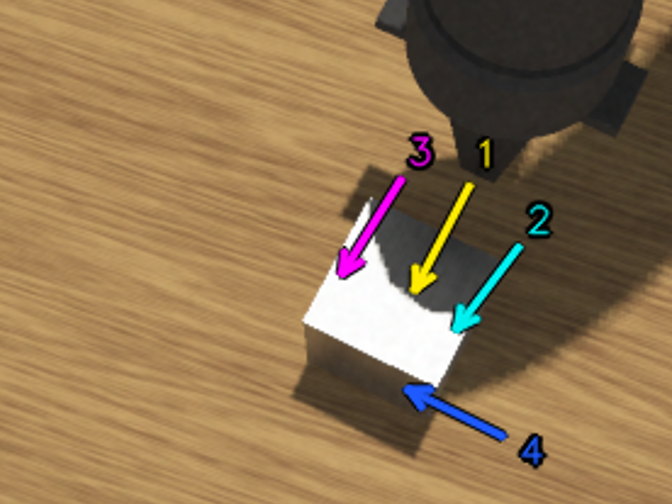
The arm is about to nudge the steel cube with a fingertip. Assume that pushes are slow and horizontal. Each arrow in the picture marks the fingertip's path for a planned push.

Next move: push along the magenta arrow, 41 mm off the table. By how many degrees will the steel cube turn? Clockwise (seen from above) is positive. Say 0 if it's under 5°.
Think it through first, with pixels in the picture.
The push goes from (400, 179) to (342, 273).
In the picture, it goes mostly down.
The center of mass is at (399, 313). Projected to the push's height, it's at (401, 301).
The push's line passes left of the center of mass.
Pushing down, left of the center of mass, turns it counterclockwise.
Answer: -31
